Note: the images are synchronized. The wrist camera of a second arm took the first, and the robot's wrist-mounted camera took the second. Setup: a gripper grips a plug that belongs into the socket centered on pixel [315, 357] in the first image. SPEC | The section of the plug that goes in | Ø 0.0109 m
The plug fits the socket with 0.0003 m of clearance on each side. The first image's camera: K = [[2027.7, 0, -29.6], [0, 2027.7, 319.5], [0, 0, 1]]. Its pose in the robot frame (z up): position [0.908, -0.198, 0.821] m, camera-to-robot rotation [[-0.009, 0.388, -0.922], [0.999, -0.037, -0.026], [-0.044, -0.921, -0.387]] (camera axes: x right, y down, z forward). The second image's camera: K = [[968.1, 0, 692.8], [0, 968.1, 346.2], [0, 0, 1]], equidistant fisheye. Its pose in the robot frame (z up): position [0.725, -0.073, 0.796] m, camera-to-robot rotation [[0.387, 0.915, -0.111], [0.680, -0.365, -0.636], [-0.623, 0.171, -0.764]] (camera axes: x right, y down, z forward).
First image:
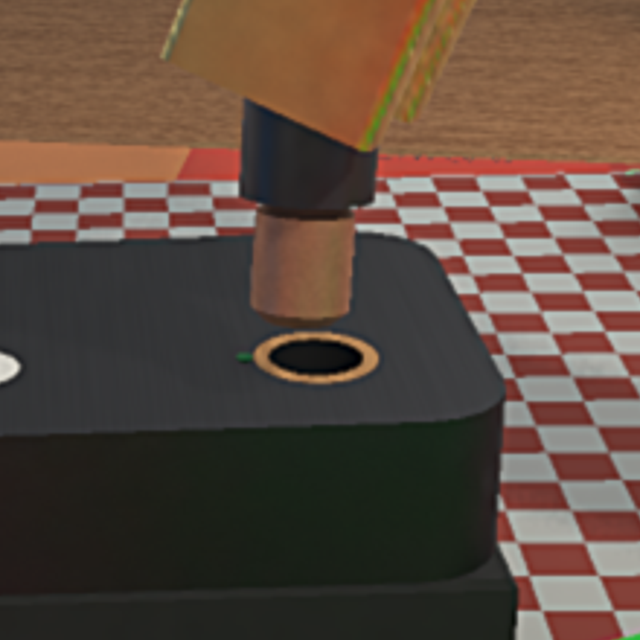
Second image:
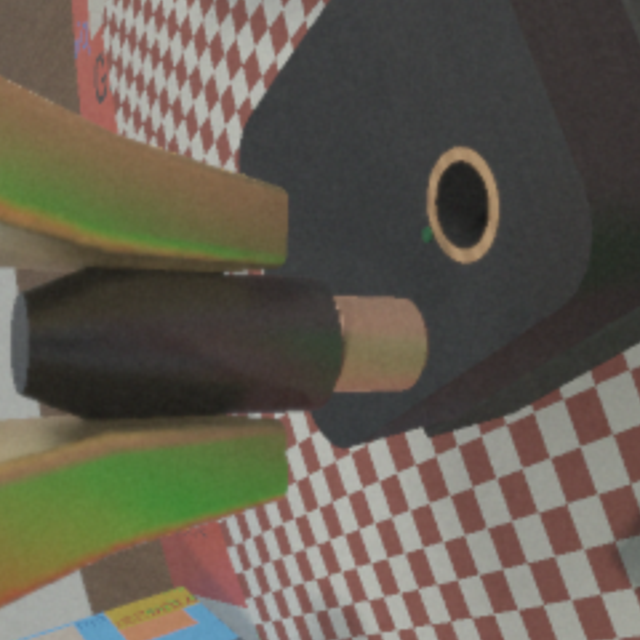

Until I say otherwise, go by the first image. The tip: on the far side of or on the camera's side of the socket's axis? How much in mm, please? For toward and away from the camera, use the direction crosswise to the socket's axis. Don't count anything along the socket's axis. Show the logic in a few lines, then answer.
The first image: tip at [298, 320], socket at [315, 357]
The second image: tip at [411, 344], socket at [461, 205]
Let g be the gap along the axis, d the offset away from the first image's camera, and s the offset to the right in the first image
s ≈ -2.1 mm
In the first image it looks 4.0 mm out along the axis: 0.91 g + 0.41 d = 4.0
In the second image it looks 15.9 mm across the axis (down is positive): -0.96 d - 0.28 s = 15.9
Solving: g = 11.6 mm, d = -16.0 mm
Answer: 16.0 mm to the camera's side

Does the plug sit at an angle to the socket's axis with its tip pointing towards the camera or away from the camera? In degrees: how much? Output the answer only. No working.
10 degrees towards
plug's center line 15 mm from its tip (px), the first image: [306, 188]
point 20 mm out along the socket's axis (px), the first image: [319, 200]
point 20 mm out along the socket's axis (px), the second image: [326, 219]
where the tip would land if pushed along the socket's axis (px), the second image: [484, 328]
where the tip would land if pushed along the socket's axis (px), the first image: [296, 413]

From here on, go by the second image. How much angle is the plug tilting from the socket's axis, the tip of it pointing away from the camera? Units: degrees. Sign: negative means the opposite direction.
0
